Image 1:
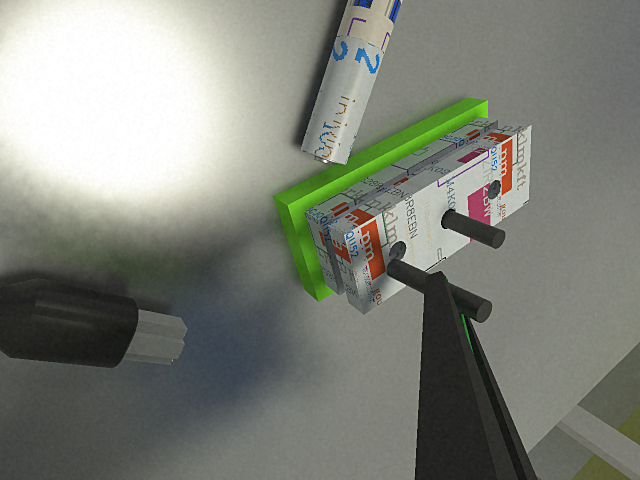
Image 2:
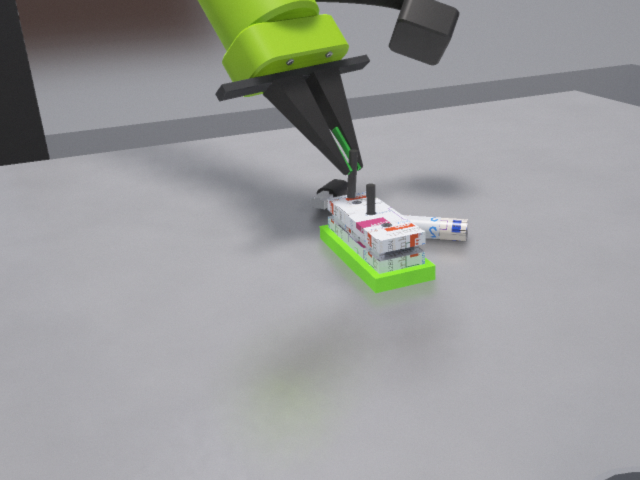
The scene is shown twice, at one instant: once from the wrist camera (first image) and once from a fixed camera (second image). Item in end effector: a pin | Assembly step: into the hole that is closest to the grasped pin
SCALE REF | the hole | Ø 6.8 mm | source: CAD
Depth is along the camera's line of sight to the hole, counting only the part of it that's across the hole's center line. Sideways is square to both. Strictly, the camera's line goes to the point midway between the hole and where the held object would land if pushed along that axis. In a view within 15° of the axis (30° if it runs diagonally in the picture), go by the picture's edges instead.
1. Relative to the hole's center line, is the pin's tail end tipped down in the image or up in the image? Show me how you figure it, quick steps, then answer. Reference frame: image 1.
Tip at (393, 267)
30 mm back along its center line: (480, 310)
If it were straight, that would be at (478, 319)
The difference has a component of 8.7 px up in the image
At about 4.25 px/mm, that's 8.7 / 4.25 = 2.0 mm
Its tail end leans asin(2.0 / 30) = 4° that way, so its tip points down in the image
=> Up
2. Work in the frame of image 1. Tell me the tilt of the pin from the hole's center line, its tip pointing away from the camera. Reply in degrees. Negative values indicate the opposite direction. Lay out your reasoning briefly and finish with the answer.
If it were straight, the pin would be seen about 50° from end-on
It's seen about 48° from end-on
Its tail end leans 50 - 48 = 2° toward the camera, so its tip points away from the camera
=> +2
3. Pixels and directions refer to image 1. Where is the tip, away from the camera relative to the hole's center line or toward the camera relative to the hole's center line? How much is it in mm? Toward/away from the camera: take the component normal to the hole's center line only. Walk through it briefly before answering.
Image 1: tip at (393, 267), hole at (397, 251)
Image 2: tip at (351, 197), hole at (356, 202)
Let g be the gap along the axis, d the offset away from image 1's camera, and s the offset downward in image 1
s ≈ 4.7 mm
In image 1 it looks 1.3 mm out along the axis: 0.76 g + 0.65 d - 0.02 s = 1.3
In image 2 it looks 3.6 mm out along the axis: 0.94 g - 0.31 d + 0.17 s = 3.6
Solving: g = 2.7 mm, d = -1.0 mm
=> 1.0 mm toward
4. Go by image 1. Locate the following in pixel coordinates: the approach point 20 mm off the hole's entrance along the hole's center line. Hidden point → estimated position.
(449, 280)
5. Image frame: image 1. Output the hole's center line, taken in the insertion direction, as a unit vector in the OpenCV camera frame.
[-0.54, -0.35, 0.77]
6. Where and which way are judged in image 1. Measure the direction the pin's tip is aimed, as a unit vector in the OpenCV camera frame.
[-0.54, -0.28, 0.79]
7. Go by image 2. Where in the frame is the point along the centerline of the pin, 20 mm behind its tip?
(352, 167)
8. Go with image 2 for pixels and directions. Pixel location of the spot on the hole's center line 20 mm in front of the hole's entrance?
(356, 172)
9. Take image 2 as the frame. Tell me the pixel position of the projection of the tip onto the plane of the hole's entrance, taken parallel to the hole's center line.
(351, 201)
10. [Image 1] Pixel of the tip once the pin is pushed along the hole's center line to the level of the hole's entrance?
(387, 264)
